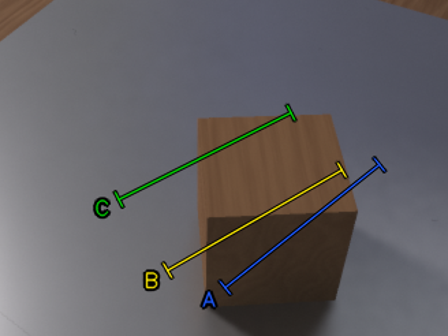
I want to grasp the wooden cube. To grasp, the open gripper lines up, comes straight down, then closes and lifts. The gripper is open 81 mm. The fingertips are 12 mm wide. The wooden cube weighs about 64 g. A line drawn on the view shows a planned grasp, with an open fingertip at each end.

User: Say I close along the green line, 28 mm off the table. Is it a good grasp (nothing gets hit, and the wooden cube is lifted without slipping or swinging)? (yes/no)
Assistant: no
